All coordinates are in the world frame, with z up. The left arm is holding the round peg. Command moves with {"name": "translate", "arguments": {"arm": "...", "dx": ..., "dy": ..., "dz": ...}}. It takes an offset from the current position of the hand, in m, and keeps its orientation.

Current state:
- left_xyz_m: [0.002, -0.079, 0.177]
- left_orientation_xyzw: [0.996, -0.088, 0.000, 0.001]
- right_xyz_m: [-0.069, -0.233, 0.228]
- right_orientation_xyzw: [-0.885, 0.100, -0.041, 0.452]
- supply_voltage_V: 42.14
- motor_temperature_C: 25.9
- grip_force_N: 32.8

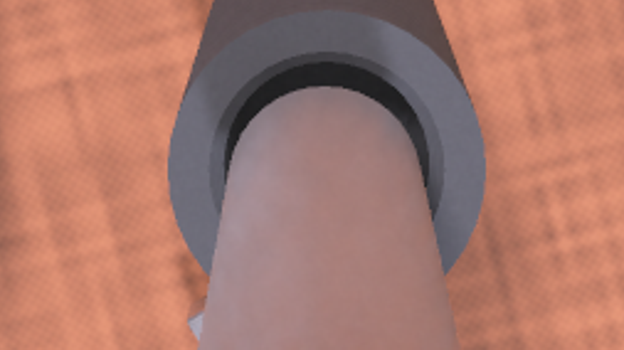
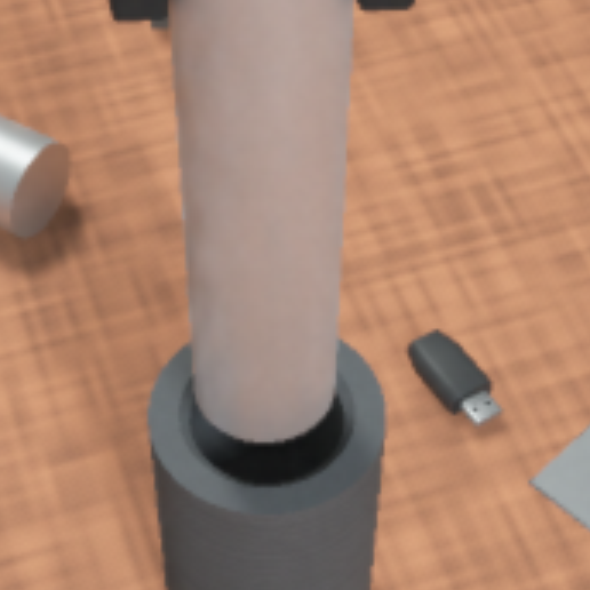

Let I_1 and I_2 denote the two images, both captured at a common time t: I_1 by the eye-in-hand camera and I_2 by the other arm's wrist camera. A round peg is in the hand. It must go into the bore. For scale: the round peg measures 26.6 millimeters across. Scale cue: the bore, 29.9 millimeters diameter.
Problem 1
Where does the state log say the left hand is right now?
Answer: [0.002, -0.079, 0.177]
